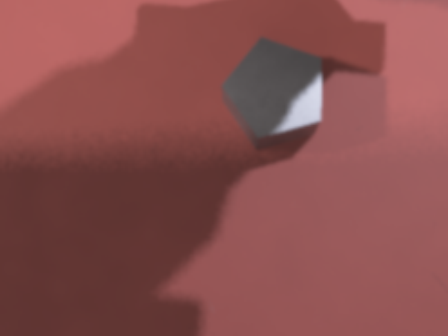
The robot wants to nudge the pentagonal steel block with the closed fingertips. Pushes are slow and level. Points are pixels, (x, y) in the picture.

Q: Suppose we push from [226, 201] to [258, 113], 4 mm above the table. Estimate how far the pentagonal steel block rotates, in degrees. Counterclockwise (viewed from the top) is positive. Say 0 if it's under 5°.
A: 0
